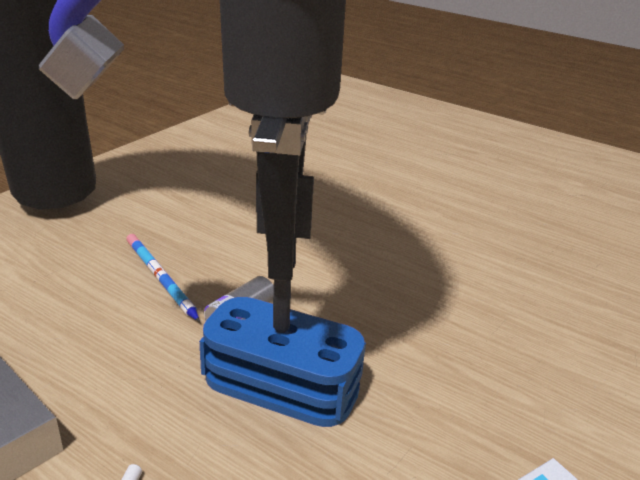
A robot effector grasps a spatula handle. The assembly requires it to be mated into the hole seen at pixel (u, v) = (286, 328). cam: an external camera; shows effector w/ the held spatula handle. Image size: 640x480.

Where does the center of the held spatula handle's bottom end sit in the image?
[281, 330]

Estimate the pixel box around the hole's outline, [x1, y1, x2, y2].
[276, 322, 297, 333]

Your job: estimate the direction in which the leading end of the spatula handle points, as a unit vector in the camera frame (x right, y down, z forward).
[-0.05, 0.79, 0.61]

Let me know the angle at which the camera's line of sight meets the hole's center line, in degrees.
50°

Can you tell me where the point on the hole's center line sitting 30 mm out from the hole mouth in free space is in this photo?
[288, 289]

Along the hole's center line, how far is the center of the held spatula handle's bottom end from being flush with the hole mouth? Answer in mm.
1.8 mm

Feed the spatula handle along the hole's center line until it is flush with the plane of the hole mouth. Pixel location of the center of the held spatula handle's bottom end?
[281, 333]

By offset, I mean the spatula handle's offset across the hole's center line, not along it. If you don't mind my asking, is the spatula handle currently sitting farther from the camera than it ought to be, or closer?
closer

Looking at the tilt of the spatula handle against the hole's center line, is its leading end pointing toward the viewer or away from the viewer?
away

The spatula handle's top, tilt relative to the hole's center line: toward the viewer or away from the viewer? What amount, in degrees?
toward, 6°

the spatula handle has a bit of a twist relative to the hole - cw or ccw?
ccw
